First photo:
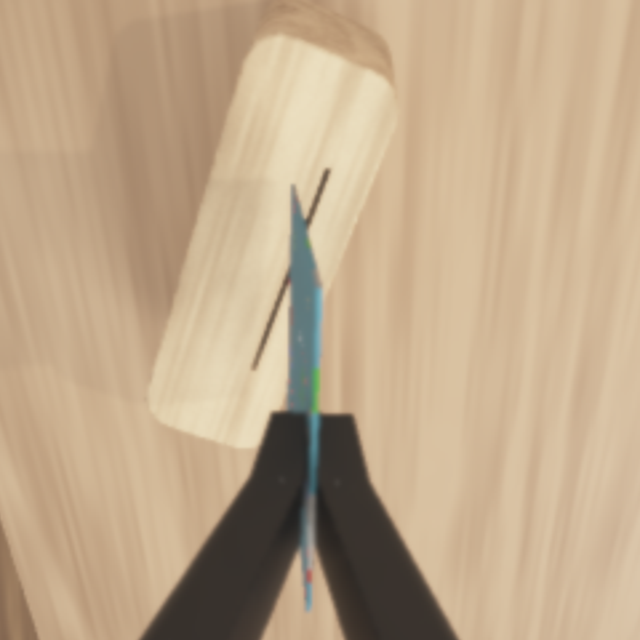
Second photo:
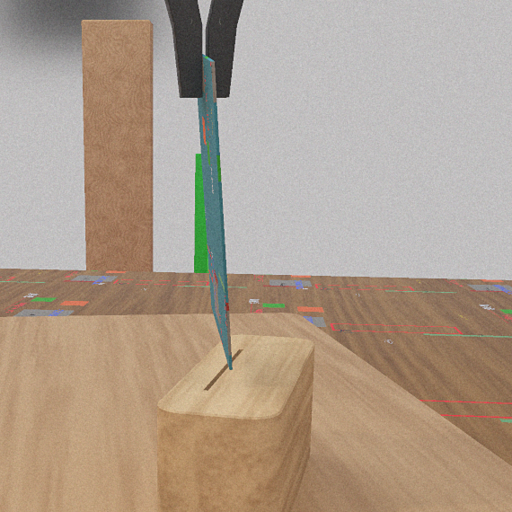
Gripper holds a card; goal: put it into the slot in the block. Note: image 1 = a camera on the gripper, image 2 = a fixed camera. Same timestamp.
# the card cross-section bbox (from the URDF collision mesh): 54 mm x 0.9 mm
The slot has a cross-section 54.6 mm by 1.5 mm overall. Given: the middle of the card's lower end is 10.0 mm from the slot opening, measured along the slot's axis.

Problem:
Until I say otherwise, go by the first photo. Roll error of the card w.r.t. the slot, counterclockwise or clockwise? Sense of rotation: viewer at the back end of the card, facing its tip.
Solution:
Counterclockwise
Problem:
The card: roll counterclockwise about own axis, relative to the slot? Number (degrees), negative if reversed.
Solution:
18
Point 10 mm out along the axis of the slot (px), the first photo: (285, 294)
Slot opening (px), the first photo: (287, 276)
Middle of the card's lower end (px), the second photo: (221, 335)
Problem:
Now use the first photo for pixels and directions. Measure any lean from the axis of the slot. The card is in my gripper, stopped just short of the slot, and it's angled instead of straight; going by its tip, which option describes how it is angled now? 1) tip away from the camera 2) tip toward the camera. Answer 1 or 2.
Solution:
1
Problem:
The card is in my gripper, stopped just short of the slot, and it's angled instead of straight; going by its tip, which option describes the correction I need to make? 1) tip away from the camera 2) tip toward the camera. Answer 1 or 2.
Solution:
2
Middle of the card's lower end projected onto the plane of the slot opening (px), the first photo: (292, 287)
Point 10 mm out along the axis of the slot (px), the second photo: (225, 337)
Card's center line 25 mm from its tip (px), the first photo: (295, 339)
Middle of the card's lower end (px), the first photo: (290, 305)
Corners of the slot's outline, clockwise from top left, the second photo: (238, 349), (243, 350), (208, 389), (203, 389)
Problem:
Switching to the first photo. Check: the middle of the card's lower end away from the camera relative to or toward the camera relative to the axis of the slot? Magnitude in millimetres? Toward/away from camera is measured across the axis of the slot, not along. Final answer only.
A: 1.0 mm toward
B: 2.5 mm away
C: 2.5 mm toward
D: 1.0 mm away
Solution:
B
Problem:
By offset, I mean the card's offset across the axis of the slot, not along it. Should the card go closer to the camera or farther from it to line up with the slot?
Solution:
Closer
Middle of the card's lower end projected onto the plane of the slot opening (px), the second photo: (220, 365)
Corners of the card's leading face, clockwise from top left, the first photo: (290, 190), (294, 190), (290, 407), (286, 407)
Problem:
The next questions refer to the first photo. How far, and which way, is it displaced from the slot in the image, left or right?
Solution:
1.6 mm right
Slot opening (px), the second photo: (225, 367)
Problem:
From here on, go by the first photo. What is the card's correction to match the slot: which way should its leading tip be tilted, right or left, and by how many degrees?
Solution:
Right, 4 degrees
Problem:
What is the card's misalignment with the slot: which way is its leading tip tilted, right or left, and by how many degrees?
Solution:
Left, 4 degrees
